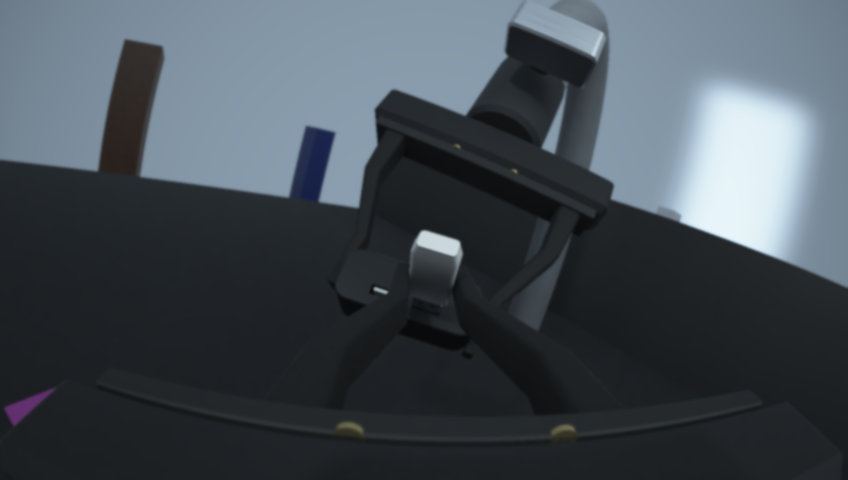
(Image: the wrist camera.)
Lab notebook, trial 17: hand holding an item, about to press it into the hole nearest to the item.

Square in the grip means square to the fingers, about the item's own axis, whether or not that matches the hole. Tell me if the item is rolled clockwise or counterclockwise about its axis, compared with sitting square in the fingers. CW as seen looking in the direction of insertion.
clockwise
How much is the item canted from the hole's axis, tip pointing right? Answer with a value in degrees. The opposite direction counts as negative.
0
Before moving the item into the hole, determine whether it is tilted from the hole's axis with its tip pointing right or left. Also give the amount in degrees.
0 deg
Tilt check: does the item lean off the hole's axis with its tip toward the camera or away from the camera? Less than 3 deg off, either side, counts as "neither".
neither
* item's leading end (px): (427, 305)
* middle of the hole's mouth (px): (426, 306)
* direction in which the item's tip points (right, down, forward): [-0.07, 0.53, 0.84]
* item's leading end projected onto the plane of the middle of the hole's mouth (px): (426, 306)
